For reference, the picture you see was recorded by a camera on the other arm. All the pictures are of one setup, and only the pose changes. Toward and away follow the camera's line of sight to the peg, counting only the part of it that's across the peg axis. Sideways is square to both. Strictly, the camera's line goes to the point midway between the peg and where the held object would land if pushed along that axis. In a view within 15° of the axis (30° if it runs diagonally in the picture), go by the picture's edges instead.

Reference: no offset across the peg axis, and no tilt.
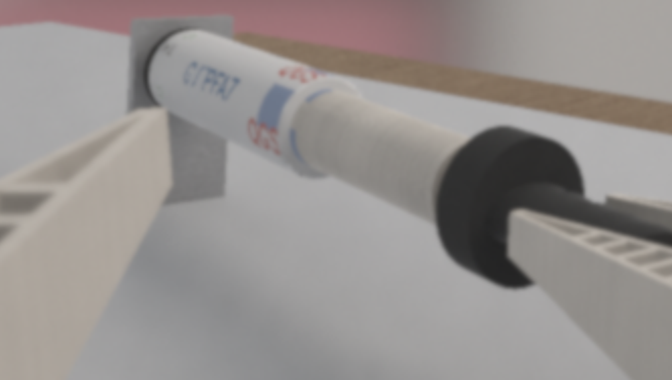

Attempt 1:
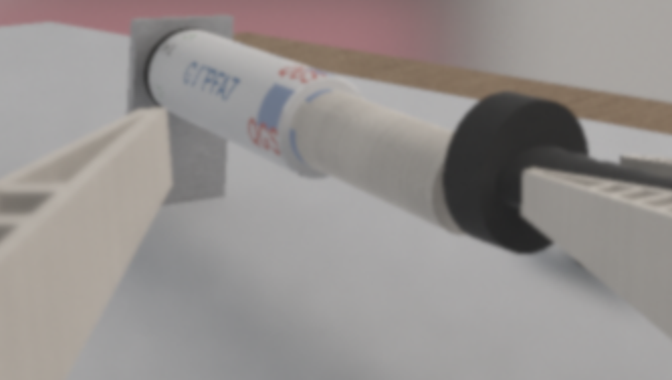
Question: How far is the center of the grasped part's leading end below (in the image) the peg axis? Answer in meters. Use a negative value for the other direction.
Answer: -0.0067

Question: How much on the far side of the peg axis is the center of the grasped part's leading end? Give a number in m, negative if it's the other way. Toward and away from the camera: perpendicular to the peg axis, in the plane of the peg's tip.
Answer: -0.0043

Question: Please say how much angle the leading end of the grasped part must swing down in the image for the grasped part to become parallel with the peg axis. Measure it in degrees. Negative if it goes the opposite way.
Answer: -3
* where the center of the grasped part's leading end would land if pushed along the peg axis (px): [467, 153]

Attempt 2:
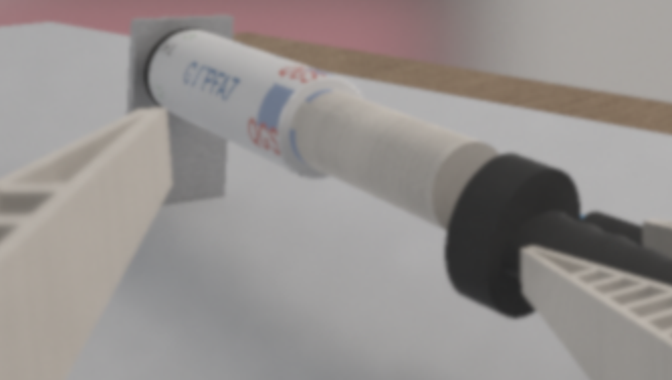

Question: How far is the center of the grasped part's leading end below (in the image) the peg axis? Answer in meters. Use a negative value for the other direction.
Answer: 0.0052
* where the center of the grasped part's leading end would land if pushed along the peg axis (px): [465, 212]

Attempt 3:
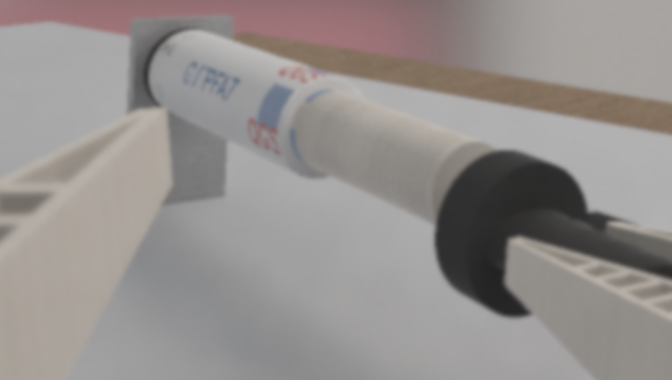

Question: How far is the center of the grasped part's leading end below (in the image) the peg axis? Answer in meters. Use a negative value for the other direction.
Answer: 0.0047

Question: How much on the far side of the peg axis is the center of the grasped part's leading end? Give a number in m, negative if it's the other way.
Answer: -0.0011

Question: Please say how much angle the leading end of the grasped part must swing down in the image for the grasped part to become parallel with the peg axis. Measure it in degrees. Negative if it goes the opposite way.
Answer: 1
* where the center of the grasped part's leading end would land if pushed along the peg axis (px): [458, 207]
